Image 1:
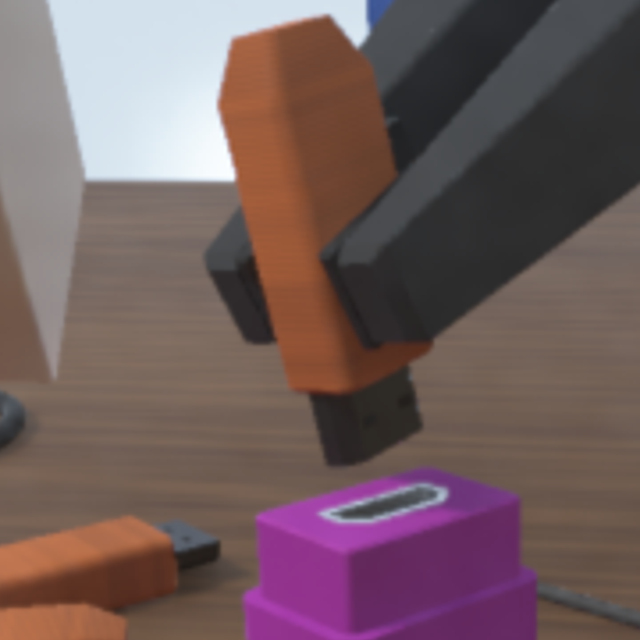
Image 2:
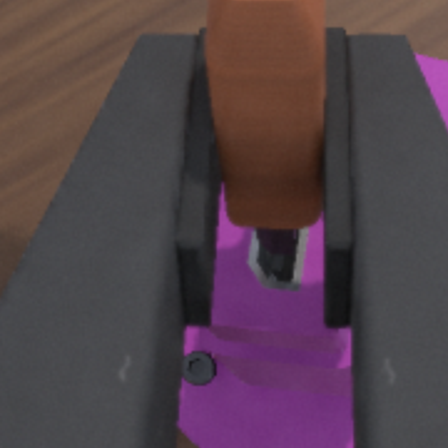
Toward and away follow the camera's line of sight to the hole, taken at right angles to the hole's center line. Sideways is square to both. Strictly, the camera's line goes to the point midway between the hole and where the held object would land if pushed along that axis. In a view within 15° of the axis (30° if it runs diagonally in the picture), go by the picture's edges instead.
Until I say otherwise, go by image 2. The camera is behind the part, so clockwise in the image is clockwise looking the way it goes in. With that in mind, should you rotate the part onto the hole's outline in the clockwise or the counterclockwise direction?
Rotate it in the clockwise direction.
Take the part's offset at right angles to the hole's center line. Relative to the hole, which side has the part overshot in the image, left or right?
Right
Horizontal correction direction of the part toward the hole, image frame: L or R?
L
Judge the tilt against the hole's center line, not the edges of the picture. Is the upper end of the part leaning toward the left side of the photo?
No
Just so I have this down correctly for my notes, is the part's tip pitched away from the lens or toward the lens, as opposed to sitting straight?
Toward
